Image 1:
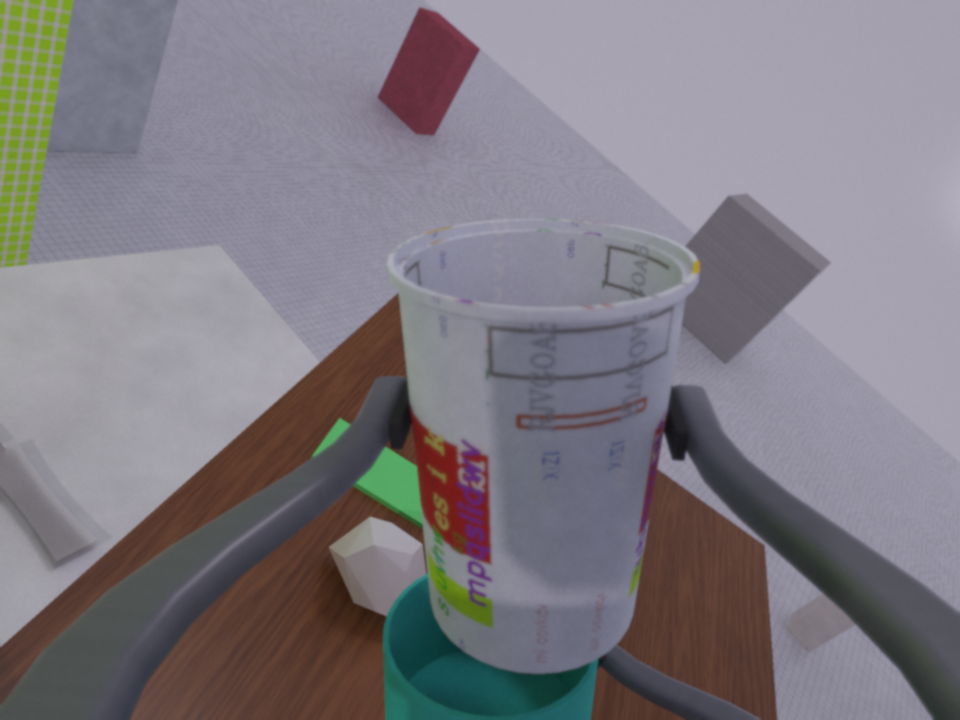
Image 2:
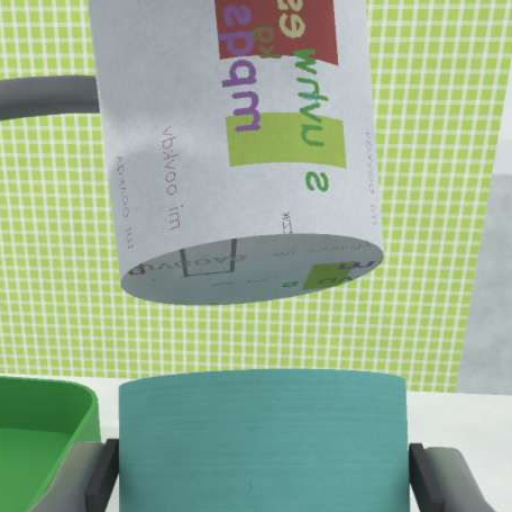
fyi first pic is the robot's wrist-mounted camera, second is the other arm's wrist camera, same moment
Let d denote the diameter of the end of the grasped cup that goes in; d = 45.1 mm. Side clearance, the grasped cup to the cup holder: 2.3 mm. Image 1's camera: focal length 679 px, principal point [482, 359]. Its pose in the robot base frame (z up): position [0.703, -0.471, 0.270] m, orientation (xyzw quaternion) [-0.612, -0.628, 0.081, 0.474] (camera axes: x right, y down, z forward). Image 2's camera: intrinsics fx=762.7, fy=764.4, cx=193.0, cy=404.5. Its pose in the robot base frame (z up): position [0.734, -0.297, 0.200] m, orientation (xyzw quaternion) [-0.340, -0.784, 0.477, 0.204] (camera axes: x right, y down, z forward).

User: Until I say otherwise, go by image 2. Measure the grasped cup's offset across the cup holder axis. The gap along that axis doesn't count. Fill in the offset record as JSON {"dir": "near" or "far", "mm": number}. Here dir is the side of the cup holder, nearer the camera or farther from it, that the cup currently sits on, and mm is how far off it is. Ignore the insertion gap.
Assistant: {"dir": "near", "mm": 11}
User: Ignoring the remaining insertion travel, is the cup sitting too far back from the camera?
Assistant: No.
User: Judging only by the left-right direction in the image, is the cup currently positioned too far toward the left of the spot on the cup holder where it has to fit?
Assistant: Yes
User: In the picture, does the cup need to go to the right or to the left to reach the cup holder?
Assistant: It needs to go to the right.
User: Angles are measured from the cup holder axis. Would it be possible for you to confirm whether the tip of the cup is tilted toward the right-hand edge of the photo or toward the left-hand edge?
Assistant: It is tilted toward the right-hand edge.
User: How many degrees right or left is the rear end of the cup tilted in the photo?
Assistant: 4° left.
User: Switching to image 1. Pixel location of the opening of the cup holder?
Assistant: [491, 628]
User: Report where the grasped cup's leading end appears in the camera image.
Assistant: [531, 588]
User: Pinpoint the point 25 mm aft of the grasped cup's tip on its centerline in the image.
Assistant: [533, 497]
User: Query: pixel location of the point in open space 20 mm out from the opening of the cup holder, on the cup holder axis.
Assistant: [494, 561]
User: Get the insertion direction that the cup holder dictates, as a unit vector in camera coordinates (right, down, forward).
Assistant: [-0.03, 0.93, 0.37]
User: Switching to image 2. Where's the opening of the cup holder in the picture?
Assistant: [260, 386]
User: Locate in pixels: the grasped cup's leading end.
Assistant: [250, 275]
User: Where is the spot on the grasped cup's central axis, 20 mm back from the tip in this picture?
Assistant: [239, 163]
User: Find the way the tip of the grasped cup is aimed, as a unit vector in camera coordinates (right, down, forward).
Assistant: [0.09, 0.99, -0.09]
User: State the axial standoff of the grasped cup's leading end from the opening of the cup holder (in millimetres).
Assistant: 18
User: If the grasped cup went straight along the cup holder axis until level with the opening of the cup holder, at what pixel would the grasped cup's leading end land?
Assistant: [252, 380]
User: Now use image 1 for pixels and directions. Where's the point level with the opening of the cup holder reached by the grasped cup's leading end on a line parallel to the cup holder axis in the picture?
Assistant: [526, 651]
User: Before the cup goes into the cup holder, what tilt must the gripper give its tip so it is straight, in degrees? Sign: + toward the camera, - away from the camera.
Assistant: +4°
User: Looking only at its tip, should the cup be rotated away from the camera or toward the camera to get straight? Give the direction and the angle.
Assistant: Toward the camera, 4°
